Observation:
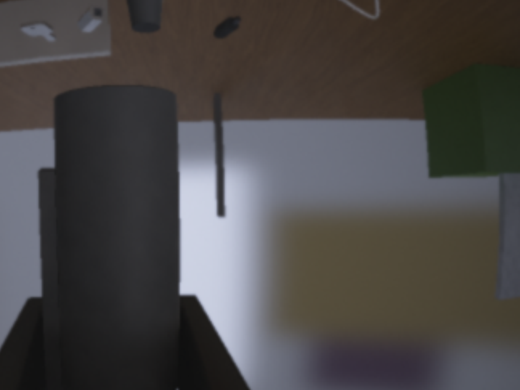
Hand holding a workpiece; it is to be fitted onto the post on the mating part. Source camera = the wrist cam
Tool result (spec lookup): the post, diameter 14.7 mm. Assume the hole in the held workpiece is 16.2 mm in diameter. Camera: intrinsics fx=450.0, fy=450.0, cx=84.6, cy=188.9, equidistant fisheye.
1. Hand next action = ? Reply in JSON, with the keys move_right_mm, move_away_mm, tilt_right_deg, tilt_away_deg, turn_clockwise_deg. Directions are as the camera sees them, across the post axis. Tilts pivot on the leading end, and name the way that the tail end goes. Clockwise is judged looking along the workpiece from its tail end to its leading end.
{"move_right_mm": 5.2, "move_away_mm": -2.1, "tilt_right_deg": 0, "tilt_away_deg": -2, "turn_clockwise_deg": 0}
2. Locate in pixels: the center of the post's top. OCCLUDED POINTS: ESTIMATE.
(146, 28)
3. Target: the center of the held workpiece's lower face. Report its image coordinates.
(115, 97)
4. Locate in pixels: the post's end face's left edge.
(131, 28)
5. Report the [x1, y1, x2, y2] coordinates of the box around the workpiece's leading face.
[53, 84, 176, 106]
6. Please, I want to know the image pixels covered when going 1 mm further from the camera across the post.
2.4
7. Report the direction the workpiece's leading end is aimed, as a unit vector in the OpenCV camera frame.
[-0.02, -1.00, -0.02]
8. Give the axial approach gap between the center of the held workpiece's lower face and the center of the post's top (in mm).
10.4
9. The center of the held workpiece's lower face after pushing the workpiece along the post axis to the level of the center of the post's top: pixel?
(113, 33)
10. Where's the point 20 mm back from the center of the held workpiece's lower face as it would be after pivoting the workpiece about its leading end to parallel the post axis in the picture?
(117, 228)
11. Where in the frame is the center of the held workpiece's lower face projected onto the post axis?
(149, 93)
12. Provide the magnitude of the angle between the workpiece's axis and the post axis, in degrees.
2.4
